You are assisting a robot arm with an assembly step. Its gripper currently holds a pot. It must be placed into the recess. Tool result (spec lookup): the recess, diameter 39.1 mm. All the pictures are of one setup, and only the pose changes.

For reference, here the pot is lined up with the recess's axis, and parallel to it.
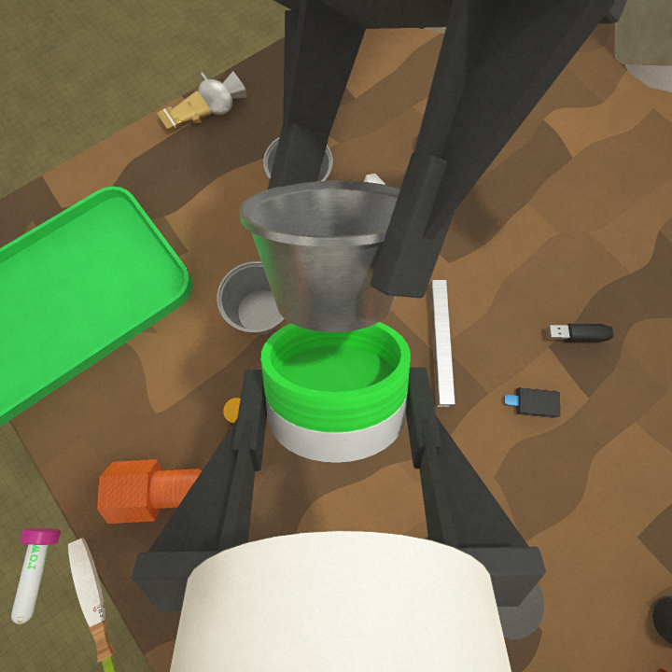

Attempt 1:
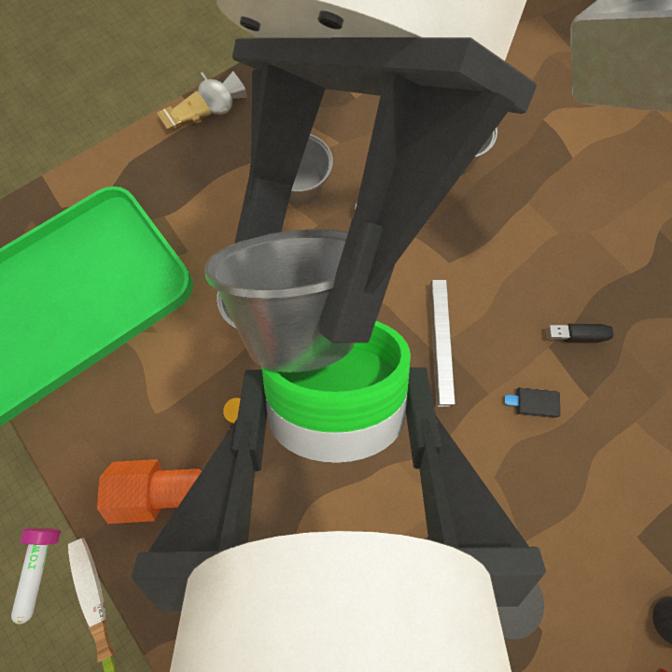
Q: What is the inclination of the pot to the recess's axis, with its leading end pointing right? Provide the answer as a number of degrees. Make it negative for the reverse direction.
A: 4

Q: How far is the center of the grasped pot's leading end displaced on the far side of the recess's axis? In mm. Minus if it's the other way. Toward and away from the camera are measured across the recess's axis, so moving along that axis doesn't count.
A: 3.0

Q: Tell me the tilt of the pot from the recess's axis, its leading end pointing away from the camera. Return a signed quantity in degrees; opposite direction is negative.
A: -3
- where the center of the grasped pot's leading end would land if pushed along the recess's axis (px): (302, 346)
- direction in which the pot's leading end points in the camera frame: [0.08, 0.87, 0.49]
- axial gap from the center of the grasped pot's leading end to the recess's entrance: 1.6 mm
